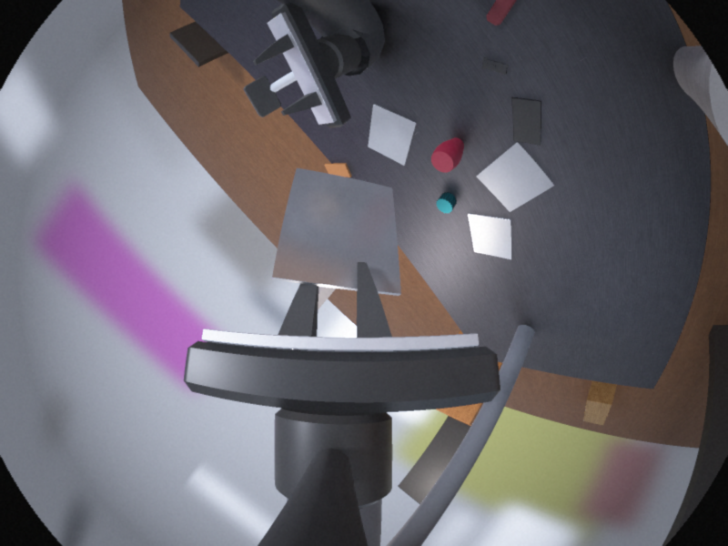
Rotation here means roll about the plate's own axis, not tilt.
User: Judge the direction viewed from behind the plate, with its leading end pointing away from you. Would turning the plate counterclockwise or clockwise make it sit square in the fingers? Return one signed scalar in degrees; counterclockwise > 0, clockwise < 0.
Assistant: 17
